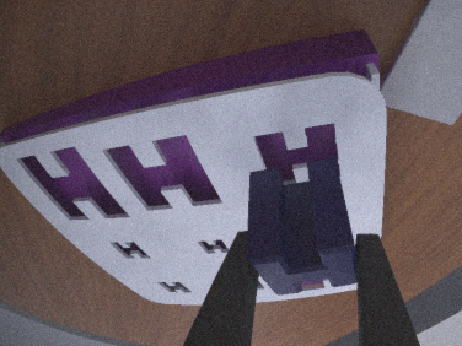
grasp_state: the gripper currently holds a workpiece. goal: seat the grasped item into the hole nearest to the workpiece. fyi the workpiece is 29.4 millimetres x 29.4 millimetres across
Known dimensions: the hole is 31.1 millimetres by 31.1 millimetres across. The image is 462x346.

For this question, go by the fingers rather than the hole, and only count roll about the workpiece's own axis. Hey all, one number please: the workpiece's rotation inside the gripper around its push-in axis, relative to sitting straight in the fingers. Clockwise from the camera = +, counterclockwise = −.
-6°
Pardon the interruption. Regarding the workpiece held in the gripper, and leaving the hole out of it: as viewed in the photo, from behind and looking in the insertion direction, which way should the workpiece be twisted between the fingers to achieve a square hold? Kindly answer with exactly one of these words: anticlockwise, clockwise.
clockwise
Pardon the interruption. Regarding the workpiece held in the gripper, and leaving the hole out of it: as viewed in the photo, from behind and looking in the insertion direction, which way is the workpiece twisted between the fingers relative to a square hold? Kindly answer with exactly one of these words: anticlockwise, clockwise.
anticlockwise
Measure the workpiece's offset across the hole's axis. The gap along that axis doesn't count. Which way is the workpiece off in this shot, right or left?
It's off to the left.
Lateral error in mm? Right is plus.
-1.2 mm
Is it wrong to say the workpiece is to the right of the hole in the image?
Yes
